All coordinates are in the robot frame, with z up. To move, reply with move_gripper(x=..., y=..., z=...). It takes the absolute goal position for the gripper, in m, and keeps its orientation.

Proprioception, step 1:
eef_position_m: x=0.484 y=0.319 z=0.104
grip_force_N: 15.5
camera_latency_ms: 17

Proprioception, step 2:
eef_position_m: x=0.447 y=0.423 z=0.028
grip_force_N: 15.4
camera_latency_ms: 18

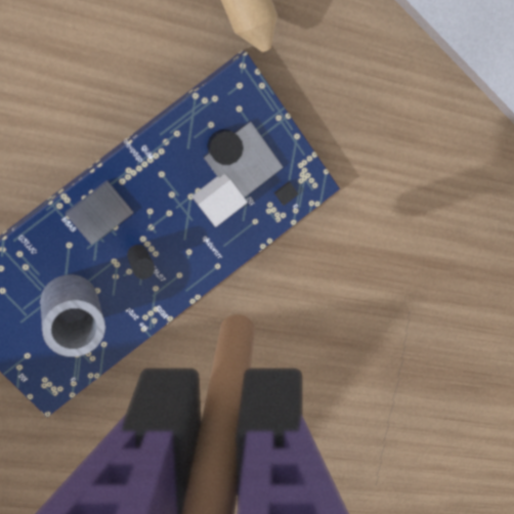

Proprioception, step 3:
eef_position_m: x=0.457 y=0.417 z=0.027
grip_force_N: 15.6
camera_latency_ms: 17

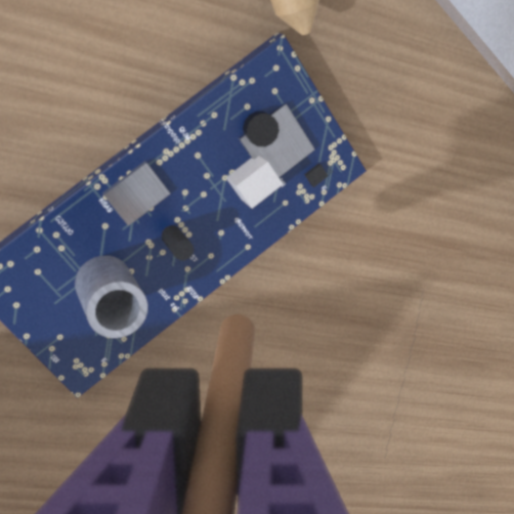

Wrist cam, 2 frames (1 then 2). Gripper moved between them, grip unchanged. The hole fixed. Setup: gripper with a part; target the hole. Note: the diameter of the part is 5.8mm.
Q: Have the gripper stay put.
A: move_gripper(x=0.457, y=0.417, z=0.027)
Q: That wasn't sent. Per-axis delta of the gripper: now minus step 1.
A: x=-0.027 y=0.098 z=-0.077
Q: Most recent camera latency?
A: 17 ms
